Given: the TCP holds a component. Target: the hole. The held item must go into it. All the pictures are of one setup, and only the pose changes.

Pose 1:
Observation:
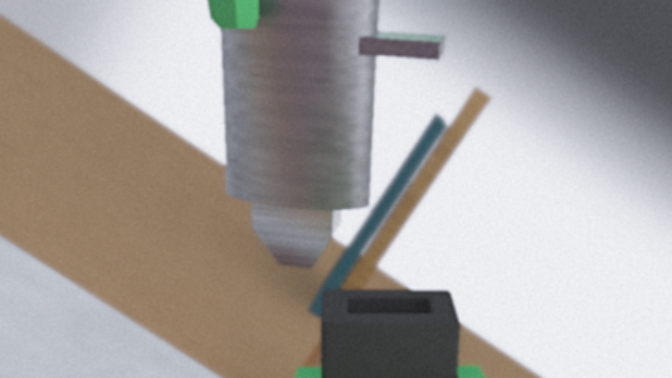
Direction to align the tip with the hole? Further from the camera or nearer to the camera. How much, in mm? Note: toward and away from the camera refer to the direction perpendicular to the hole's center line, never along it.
Nearer, 0.6 mm

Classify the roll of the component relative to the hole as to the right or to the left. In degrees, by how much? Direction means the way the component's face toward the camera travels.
Left, 12°

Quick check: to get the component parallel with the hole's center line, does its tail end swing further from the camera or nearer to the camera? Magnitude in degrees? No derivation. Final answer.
Further, 5°

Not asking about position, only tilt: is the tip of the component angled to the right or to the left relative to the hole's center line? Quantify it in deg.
Left, 2°

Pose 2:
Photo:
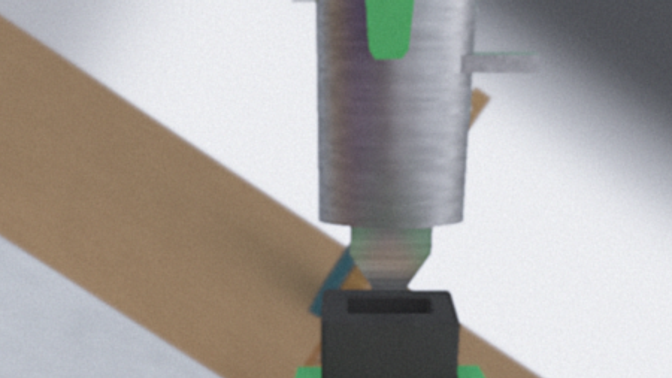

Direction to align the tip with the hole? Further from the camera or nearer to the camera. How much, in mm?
0.0 mm

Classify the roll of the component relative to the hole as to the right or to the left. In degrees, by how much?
0°

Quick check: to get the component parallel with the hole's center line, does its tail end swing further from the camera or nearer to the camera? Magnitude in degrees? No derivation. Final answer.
0°

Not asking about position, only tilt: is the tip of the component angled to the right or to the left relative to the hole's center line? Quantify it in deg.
0°

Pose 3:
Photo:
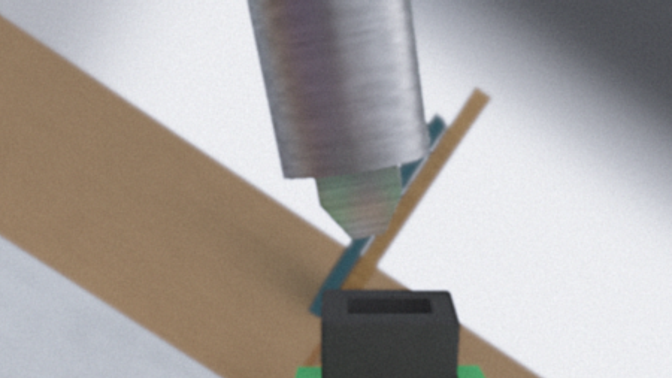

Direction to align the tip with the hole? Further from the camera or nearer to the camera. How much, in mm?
Further, 0.3 mm

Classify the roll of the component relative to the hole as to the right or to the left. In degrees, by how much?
Left, 1°

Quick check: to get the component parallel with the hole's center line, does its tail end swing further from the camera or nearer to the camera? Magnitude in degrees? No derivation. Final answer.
Further, 1°

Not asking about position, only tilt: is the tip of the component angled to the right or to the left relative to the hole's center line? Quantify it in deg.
Right, 10°

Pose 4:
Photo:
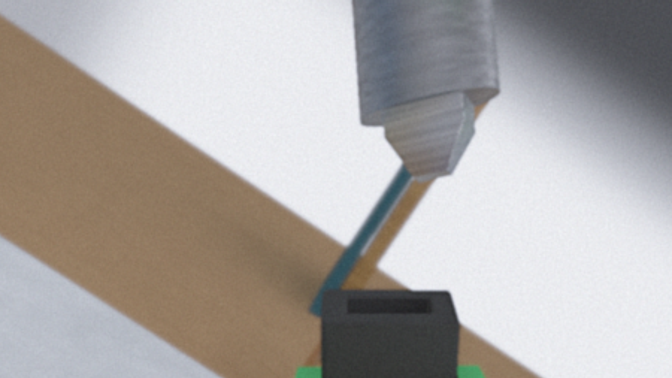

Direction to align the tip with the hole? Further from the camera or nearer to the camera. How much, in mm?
Further, 0.1 mm

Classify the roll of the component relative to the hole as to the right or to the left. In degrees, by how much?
Left, 24°

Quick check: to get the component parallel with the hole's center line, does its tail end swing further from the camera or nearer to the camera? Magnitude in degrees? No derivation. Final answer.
Nearer, 33°

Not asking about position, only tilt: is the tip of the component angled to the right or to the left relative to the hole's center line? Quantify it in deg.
Right, 6°

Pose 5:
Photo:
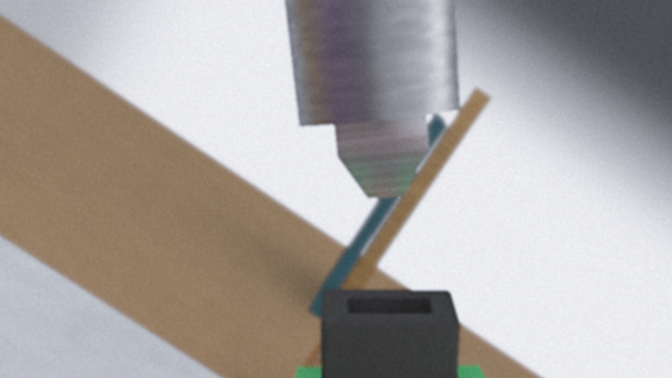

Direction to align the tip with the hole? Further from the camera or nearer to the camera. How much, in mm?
Further, 9.0 mm

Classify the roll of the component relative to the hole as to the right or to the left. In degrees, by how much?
0°

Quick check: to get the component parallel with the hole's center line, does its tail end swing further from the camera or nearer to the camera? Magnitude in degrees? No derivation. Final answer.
Nearer, 4°

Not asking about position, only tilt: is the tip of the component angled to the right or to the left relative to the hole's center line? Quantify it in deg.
Right, 6°
